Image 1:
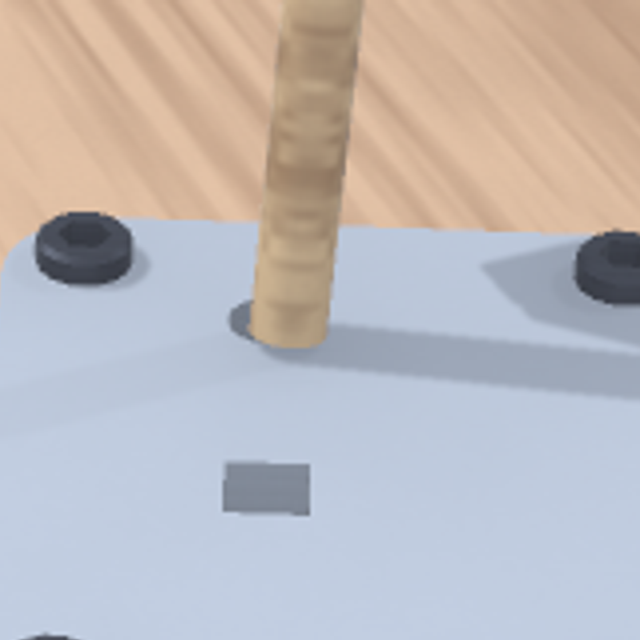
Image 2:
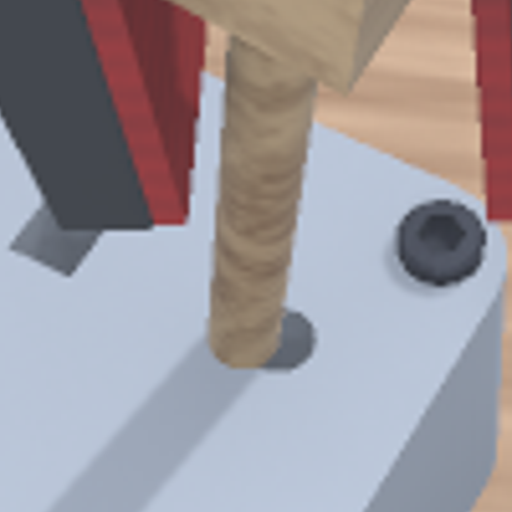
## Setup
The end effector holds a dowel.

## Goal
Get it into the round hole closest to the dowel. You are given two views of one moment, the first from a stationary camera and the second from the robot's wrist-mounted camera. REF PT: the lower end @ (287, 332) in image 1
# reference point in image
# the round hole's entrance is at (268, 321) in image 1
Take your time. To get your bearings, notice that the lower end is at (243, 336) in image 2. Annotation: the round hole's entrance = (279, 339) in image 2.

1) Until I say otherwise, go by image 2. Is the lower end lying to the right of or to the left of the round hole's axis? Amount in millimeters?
2 mm left
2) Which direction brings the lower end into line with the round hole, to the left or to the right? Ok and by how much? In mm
2 mm right
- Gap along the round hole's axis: 1 mm
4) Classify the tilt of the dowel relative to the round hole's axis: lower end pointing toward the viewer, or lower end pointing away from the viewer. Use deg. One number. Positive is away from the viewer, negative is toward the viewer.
+8
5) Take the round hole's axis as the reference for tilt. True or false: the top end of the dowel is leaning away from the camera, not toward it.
False
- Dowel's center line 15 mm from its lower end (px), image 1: (311, 110)
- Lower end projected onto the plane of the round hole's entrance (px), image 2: (244, 340)
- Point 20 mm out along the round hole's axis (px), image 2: (257, 185)
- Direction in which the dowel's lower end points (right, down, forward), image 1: [-0.07, 0.84, 0.54]
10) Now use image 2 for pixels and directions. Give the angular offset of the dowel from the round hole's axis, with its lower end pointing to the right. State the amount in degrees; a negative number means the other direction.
-6
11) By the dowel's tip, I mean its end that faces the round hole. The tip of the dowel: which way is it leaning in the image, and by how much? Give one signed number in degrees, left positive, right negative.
6°
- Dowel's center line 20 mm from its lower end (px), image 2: (256, 216)
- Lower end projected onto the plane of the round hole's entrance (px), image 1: (287, 340)
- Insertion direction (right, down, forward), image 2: [-0.05, 0.49, 0.87]
